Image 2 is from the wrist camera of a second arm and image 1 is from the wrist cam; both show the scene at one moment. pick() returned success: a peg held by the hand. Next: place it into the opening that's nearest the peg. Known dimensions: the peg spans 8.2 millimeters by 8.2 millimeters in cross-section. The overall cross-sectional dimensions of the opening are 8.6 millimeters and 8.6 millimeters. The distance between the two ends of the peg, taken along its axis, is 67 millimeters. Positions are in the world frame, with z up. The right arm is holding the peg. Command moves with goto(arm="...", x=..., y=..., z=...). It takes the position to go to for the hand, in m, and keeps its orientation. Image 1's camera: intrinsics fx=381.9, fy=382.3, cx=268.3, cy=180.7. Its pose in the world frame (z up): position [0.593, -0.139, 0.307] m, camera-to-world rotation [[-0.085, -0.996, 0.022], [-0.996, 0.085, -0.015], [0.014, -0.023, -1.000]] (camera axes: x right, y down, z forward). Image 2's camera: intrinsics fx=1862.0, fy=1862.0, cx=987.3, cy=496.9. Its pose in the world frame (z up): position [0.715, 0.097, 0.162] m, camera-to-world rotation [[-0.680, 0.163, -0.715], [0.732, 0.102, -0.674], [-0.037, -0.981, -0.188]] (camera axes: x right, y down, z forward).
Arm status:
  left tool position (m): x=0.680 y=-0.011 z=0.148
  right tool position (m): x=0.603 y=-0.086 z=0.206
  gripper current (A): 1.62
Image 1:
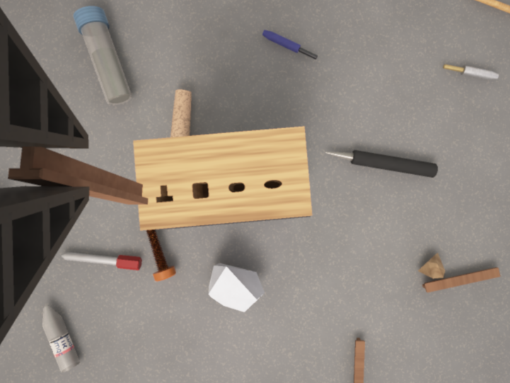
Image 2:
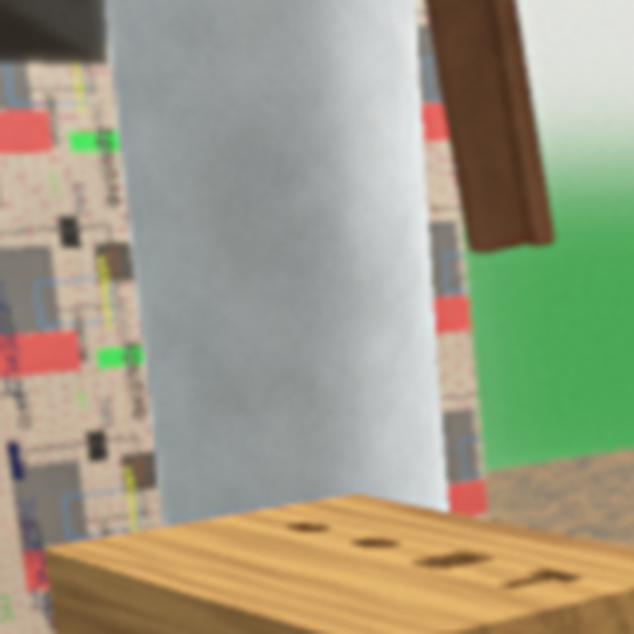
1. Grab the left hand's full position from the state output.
x=0.680 y=-0.011 z=0.148
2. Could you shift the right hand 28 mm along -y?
goto(arm="right", x=0.603, y=-0.114, z=0.206)
